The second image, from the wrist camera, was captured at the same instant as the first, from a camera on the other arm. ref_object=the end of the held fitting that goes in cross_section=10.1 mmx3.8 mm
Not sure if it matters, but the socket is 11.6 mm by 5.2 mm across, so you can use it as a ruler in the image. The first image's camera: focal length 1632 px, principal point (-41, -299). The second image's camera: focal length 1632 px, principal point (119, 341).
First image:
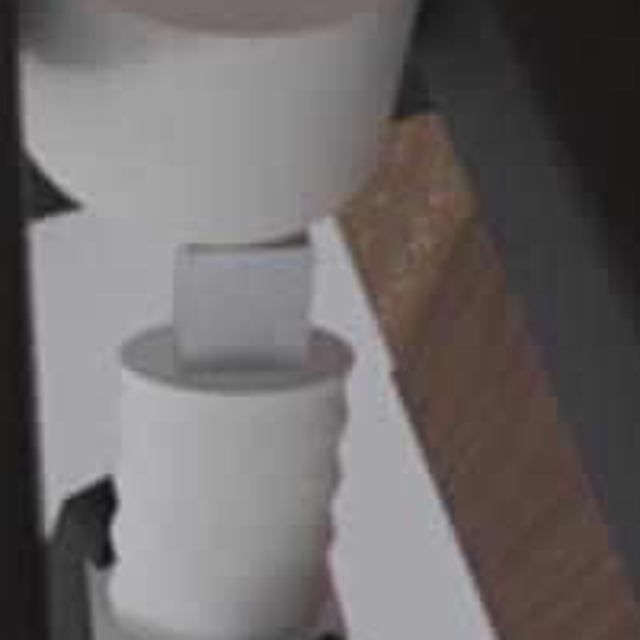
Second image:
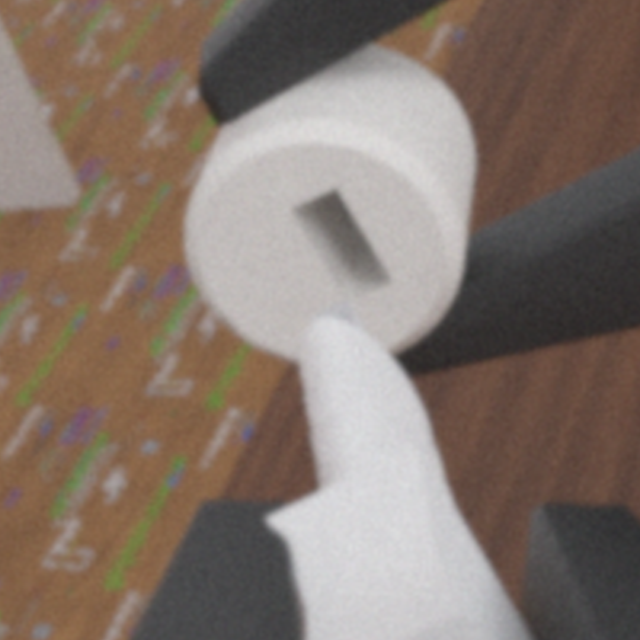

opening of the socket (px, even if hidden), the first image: (197, 126)
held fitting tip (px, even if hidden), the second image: (353, 348)
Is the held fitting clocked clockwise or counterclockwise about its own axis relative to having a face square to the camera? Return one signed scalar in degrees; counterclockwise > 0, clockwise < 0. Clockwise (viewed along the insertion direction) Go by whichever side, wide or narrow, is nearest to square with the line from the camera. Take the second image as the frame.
15
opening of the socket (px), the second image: (342, 246)
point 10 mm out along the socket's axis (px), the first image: (186, 211)
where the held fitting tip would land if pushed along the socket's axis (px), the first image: (263, 129)
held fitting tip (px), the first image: (246, 233)
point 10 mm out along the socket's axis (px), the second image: (329, 296)
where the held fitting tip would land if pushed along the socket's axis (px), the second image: (367, 283)
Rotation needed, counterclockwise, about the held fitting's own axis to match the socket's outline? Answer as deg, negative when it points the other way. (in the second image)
1
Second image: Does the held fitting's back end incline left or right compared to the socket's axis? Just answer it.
right
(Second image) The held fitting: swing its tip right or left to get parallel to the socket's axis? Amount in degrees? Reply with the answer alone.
11° right
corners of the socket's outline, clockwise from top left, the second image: (289, 209), (336, 187), (393, 282), (347, 302)
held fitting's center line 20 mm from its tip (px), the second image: (378, 453)
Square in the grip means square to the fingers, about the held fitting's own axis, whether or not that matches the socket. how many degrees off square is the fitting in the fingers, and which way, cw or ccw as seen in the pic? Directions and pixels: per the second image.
31° ccw
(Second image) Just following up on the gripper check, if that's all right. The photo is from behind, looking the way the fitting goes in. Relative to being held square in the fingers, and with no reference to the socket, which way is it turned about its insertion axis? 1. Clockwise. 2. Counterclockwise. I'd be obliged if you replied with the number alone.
2
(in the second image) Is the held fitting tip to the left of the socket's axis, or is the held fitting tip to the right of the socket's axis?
right
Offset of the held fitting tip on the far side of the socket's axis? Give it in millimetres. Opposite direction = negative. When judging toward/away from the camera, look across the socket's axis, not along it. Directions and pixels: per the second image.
4
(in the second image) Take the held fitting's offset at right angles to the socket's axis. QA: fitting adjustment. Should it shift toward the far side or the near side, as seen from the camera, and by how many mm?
Near side, 4 mm
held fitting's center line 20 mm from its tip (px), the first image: (231, 428)
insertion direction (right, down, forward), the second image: [0.23, -0.52, 0.82]
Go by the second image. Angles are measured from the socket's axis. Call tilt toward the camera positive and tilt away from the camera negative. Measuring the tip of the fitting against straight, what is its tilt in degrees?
-9°
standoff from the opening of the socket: 12 mm
